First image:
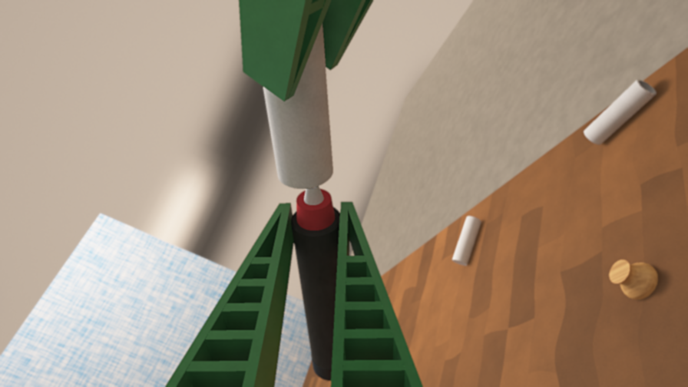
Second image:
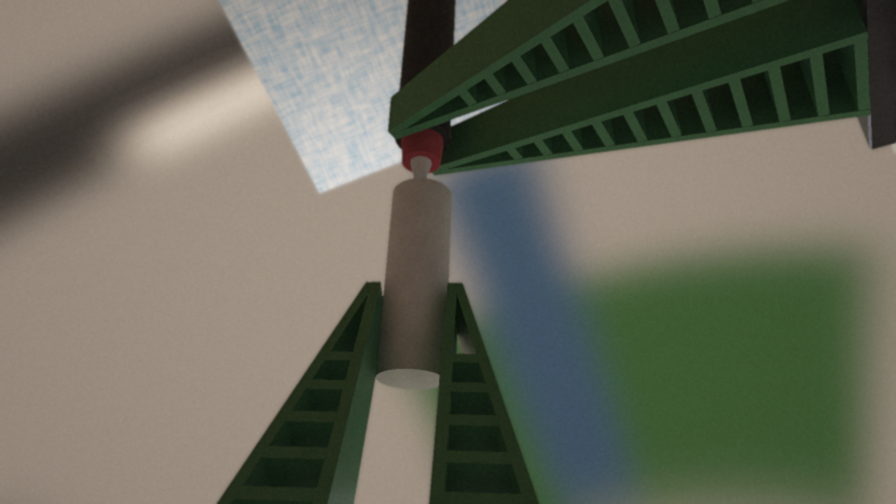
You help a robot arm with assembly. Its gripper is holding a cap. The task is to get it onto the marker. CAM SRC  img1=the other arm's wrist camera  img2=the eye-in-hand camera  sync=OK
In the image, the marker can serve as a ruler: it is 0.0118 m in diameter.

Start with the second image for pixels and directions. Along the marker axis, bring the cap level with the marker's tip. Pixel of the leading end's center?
(423, 180)
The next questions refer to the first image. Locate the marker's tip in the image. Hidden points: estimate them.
(312, 185)
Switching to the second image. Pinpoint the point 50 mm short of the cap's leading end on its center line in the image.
(410, 375)
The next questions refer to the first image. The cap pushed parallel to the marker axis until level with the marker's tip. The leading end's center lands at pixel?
(307, 186)
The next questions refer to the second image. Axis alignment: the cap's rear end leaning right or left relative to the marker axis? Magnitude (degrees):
0 degrees
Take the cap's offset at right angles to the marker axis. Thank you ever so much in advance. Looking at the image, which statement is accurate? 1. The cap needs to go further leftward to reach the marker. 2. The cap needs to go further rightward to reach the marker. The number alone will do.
1
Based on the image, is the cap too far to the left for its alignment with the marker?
No
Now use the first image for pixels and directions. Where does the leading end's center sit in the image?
(305, 172)
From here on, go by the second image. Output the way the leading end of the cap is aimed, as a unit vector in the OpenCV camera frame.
[0.03, -0.88, 0.48]
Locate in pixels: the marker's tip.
(420, 177)
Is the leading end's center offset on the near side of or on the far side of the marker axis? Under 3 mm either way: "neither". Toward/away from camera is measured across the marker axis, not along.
neither
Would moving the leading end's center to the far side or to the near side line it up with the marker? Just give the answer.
Near side
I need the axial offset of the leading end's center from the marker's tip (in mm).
5 mm
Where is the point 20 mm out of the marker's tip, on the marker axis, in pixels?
(415, 241)
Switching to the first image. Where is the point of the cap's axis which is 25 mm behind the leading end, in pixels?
(296, 92)
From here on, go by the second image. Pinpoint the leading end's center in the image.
(422, 194)
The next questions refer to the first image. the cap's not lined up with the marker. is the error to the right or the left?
to the left
